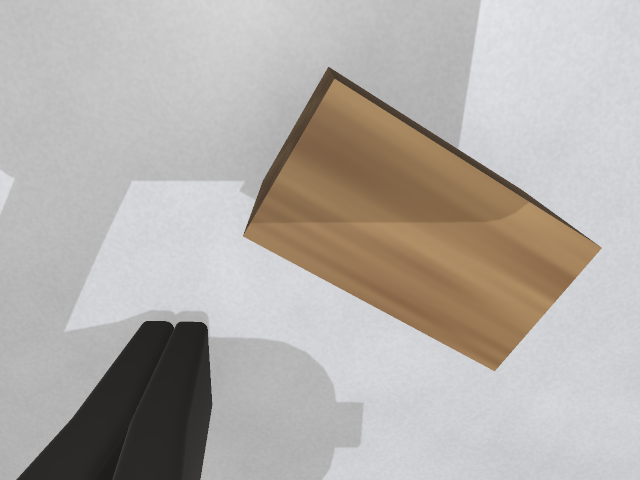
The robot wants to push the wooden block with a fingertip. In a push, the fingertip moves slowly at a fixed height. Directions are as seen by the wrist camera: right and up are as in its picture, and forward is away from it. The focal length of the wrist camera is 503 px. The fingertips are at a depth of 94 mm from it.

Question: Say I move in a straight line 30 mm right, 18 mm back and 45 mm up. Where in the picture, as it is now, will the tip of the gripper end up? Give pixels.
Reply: (340, 98)

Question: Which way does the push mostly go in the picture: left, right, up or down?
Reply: up

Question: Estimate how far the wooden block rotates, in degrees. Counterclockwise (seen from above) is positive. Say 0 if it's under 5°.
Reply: -57
